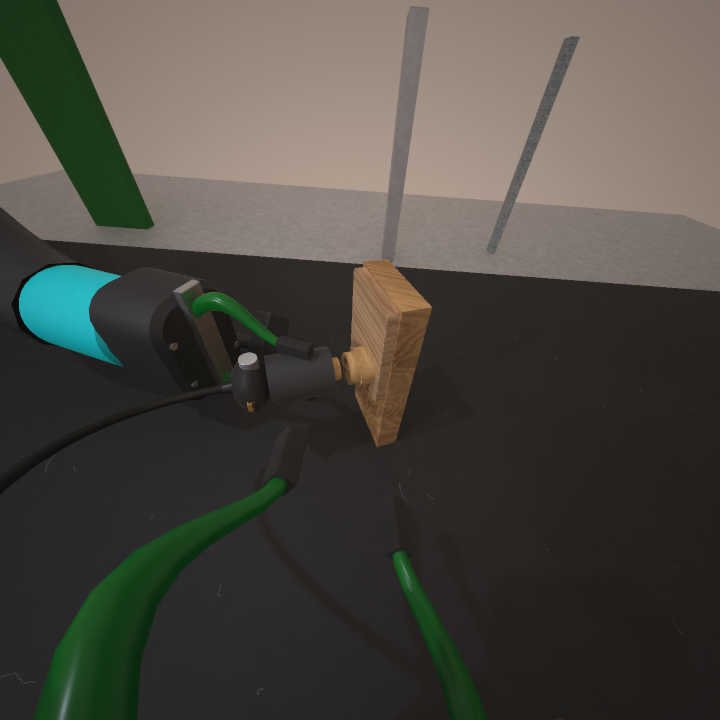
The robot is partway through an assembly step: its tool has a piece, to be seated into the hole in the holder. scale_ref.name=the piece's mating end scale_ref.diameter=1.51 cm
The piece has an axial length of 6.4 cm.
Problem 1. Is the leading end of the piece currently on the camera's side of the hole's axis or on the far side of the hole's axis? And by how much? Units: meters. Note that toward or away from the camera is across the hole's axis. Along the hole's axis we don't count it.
Can't tell exactly from this view: somewhere between 0.0050 m to the camera's side and 0.0080 m to the far side. I'd look again from closer, or from another side.
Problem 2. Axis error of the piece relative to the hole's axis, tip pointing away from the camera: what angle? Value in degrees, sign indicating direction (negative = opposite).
1
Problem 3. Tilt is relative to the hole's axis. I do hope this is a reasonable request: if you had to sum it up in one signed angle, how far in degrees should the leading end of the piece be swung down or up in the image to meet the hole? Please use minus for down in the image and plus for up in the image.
+2°
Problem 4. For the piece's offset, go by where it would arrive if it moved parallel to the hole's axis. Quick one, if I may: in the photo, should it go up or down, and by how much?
Down, 1.3 mm
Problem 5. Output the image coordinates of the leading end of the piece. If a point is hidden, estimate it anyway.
[338, 368]
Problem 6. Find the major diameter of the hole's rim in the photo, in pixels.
23 px
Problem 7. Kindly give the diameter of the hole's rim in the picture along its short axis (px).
5 px
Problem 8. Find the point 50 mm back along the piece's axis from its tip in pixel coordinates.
[258, 382]
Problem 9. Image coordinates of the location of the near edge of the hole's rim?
[348, 368]
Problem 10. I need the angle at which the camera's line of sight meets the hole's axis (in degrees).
78°
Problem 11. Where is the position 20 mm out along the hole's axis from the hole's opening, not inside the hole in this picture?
[316, 375]
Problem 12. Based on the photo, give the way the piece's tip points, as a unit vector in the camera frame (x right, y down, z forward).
[0.94, -0.16, 0.29]
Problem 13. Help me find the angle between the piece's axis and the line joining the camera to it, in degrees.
78°
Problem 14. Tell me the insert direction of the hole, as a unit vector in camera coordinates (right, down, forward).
[0.94, -0.19, 0.27]
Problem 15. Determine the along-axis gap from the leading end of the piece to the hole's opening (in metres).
0.0055 m
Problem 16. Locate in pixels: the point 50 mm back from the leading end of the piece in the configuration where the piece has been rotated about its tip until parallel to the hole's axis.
[259, 384]
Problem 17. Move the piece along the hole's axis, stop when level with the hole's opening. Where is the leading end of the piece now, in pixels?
[346, 366]
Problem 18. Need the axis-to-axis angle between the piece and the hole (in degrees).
2°
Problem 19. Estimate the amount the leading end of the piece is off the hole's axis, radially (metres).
0.0029 m
